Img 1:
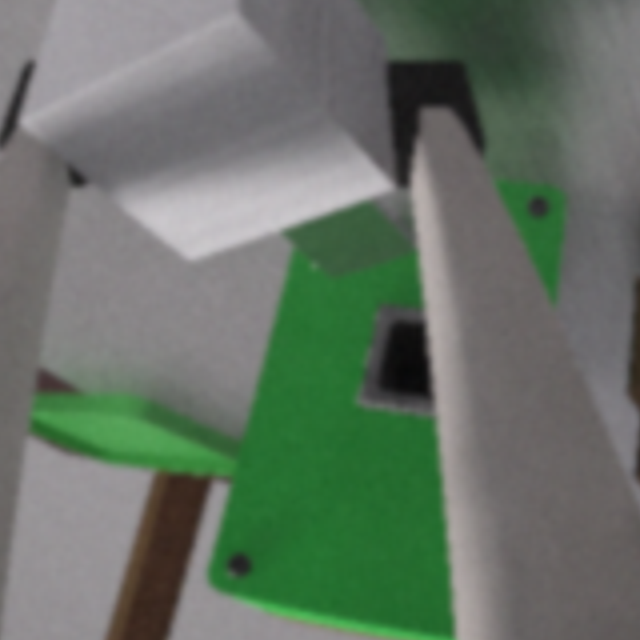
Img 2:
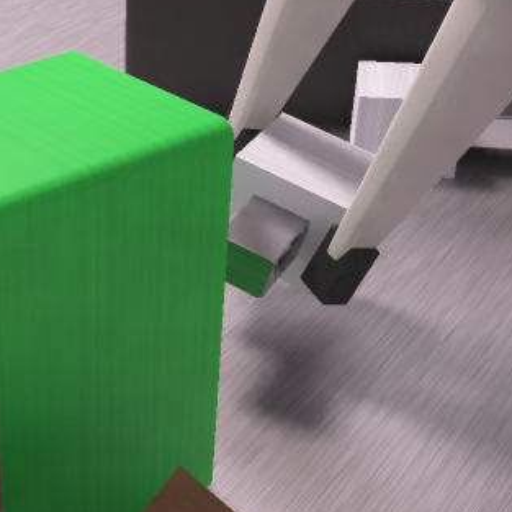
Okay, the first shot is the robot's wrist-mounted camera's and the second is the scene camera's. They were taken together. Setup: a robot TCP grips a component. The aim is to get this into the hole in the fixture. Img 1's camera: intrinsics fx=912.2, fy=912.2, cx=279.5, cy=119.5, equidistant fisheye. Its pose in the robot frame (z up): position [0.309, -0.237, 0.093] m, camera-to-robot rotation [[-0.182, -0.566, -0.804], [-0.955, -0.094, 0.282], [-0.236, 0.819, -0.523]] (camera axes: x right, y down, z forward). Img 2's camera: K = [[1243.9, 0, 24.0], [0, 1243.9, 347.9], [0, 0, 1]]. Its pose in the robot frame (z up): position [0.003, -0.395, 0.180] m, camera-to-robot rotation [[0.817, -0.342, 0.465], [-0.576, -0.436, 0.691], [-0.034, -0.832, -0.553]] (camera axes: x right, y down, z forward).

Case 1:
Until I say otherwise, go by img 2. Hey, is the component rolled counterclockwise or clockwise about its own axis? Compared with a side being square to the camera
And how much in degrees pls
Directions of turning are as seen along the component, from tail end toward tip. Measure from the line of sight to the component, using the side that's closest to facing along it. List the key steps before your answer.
Across its tip, its midline runs from (208, 252) to (267, 281)
Square to the camera, that would run from (213, 244) to (262, 288)
So it's rolled about 18° clockwise
=> Clockwise, 18°

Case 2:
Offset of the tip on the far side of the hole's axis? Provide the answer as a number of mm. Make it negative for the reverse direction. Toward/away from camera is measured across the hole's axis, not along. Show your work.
Img 2: tip at (237, 266), hole at (162, 298)
Img 1: tip at (374, 235), hole at (435, 361)
Let g be the gap along the axis, d the offset away from img 2's camera, and s the offset downward in img 2
s ≈ -0.1 mm
In img 2 it looks 19.0 mm out along the axis: 0.82 g - 0.57 d = 19.0
In img 1 it looks 19.8 mm out along the axis: 0.33 g + 0.76 d + 0.56 s = 19.8
Solving: g = 31.7 mm, d = 12.3 mm
=> 12.3

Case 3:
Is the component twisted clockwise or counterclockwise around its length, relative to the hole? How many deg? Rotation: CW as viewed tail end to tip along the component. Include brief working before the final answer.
Across its tip, its midline runs from (208, 252) to (267, 281)
Matched to the hole, that would run from (207, 259) to (268, 274)
So it's rolled about 15° counterclockwise
=> Counterclockwise, 15°

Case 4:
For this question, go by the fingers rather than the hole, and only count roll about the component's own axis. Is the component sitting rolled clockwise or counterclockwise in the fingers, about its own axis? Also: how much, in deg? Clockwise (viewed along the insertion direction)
Clockwise, 3°

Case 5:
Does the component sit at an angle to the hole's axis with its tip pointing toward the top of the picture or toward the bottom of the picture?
Down

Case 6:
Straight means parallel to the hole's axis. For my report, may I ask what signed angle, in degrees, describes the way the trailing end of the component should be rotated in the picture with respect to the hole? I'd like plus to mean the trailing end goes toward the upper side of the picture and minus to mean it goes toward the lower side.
-14°

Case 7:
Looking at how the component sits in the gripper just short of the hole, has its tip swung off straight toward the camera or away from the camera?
Its tip has swung 20° toward the camera.

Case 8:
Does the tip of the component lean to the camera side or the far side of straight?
It leans to the camera side, by 20°.
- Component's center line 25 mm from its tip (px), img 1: (284, 143)
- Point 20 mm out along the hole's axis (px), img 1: (431, 319)
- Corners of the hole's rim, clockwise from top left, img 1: (392, 319), (491, 332), (480, 404), (377, 389)
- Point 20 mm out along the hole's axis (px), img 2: (231, 269)
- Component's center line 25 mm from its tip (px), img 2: (276, 224)
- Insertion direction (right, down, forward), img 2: [-0.82, 0.34, -0.46]
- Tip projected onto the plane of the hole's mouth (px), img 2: (133, 310)
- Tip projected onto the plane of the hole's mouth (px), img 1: (390, 314)
